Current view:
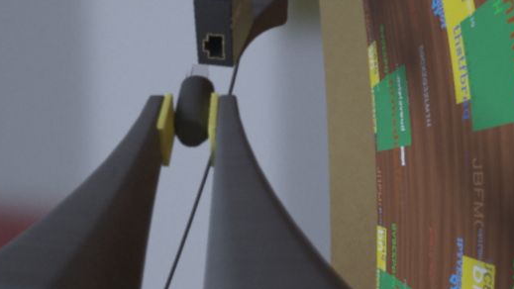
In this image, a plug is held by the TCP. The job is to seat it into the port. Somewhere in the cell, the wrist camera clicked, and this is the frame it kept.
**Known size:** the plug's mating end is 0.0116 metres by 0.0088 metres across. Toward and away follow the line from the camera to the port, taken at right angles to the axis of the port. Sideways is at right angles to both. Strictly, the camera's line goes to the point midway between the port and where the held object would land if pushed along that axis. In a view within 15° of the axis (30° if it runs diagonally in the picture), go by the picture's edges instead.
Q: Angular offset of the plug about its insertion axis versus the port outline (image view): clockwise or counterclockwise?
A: clockwise

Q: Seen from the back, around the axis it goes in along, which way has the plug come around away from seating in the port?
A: Clockwise

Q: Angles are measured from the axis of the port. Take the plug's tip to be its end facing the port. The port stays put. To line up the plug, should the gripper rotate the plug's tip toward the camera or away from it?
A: Rotate the tip 12° toward the camera.

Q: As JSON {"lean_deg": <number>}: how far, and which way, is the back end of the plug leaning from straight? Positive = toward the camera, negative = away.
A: {"lean_deg": 12}

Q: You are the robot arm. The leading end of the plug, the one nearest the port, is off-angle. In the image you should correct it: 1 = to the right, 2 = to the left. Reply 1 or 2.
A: 1

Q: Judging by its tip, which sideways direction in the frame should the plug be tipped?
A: Right

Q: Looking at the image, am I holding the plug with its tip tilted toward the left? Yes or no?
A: Yes
